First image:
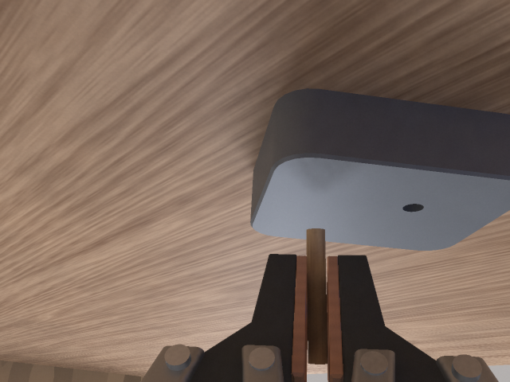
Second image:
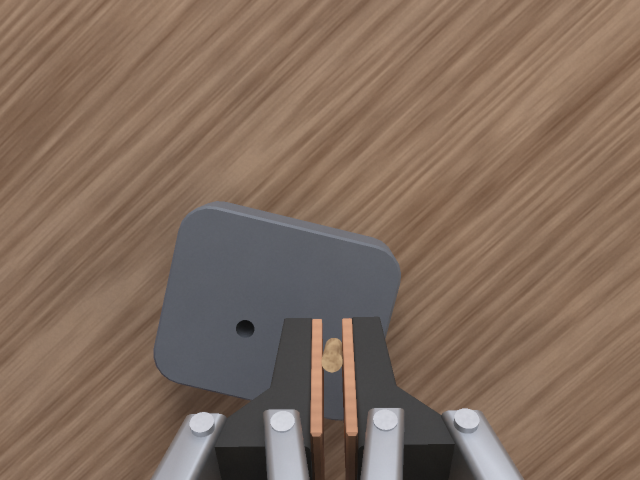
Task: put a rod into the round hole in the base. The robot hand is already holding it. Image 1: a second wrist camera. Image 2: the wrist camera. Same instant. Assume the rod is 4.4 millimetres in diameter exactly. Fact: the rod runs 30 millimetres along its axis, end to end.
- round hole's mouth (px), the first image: (413, 207)
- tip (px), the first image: (315, 229)
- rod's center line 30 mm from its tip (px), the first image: (318, 362)
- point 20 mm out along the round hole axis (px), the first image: (420, 288)
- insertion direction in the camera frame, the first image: [0.05, -0.91, 0.41]
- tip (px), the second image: (333, 346)
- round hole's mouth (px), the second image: (245, 328)
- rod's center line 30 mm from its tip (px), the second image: (331, 361)
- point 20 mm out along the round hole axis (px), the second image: (234, 352)
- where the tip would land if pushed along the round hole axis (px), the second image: (333, 338)
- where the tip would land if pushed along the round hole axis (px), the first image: (315, 202)
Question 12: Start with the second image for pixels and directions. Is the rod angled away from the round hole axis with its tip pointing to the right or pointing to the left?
right
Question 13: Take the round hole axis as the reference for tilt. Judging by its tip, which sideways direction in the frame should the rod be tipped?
Left
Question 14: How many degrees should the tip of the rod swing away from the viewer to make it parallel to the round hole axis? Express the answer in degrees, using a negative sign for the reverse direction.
-11
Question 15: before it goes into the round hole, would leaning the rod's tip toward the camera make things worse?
no
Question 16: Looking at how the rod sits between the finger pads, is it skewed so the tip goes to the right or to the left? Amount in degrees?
right, 1°
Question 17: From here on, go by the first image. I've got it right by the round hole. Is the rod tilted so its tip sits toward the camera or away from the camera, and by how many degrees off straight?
Tip toward the camera, 12°
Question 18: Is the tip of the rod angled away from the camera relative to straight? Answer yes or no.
no
